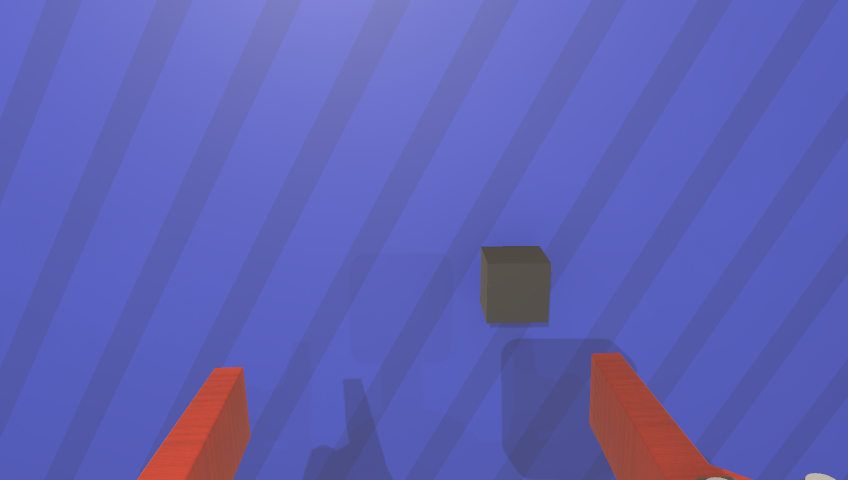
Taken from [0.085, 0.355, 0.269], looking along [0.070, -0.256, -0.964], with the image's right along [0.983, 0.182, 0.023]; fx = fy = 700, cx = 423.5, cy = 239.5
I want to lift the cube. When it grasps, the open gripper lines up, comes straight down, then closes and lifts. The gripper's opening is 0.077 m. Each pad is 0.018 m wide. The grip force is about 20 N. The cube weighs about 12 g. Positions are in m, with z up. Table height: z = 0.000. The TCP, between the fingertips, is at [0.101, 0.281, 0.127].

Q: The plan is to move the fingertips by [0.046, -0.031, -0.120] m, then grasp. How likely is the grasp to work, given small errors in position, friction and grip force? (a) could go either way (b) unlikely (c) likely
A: b

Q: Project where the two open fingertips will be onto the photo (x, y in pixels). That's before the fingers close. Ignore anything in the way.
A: [416, 343] and [606, 336]
